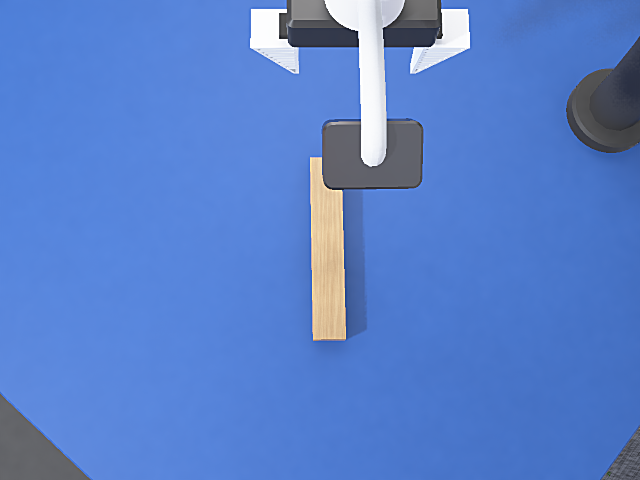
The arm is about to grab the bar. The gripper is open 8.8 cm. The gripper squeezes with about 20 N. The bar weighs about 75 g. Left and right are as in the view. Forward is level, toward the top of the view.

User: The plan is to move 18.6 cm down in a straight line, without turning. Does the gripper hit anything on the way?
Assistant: No.
